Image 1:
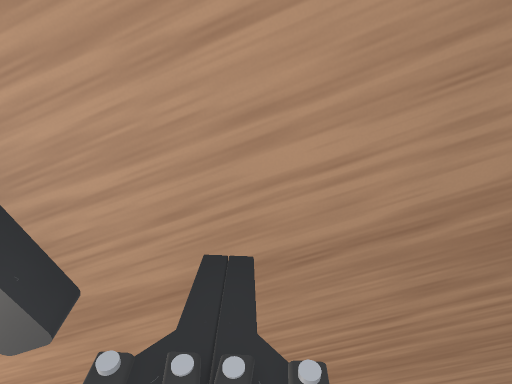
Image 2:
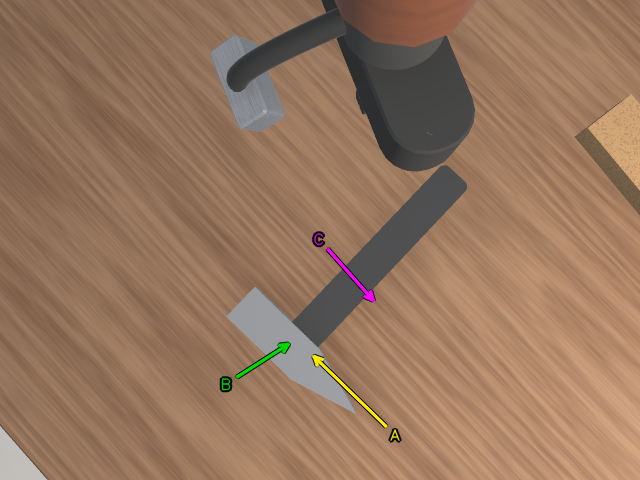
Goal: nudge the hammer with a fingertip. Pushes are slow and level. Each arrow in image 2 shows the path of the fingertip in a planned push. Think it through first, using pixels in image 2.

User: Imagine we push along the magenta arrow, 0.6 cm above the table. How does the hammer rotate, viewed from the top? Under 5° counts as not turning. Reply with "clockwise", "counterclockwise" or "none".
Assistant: Center of mass: [295, 337]
Path: [328, 249] to [372, 299]
Looking along the push, its line passes 6.2 cm left of the center of mass.
Pushing on the left turns it clockwise.
Answer: clockwise
